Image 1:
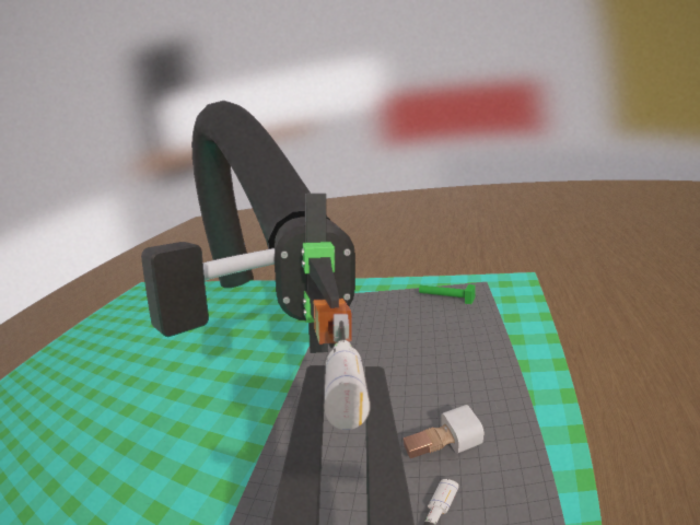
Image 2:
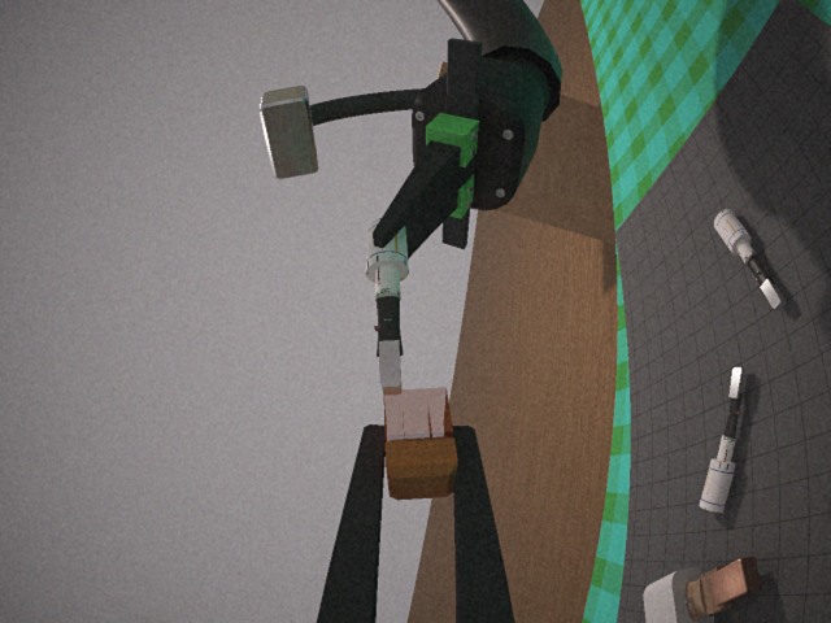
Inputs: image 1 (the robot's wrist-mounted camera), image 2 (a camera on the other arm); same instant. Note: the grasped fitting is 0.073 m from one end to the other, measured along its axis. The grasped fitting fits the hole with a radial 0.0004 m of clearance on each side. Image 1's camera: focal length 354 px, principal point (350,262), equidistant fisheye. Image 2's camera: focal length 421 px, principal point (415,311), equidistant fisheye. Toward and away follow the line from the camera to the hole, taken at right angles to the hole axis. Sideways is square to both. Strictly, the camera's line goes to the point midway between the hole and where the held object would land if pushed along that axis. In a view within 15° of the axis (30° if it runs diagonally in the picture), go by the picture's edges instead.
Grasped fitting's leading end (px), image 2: (391,391)
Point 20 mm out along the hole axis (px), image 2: (410,354)
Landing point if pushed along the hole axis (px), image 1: (338,315)
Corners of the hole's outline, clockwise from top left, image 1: (328,321), (342,320), (342,333), (328,334)

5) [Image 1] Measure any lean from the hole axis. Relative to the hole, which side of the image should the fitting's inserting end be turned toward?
Left

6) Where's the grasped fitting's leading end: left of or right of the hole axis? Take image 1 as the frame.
Right

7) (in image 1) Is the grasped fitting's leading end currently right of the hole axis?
Yes
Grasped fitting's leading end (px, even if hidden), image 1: (340,319)
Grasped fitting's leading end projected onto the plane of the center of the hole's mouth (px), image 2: (392,412)
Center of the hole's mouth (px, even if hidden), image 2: (415,407)

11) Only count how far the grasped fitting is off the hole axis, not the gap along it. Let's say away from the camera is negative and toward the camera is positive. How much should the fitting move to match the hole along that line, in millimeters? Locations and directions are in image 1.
-5 mm

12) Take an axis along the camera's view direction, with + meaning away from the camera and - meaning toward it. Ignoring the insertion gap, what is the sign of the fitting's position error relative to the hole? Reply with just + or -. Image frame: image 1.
-
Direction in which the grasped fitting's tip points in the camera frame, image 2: [0.07, 0.75, -0.66]
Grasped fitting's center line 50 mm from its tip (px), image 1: (344,369)
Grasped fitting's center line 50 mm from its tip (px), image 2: (387,268)
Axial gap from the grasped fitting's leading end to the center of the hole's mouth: 7 mm
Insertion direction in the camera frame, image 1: [-0.20, -0.16, 0.97]
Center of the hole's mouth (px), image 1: (335,327)
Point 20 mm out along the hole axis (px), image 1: (342,342)

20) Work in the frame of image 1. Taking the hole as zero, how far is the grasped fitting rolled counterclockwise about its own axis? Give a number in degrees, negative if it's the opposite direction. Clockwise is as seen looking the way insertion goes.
-2
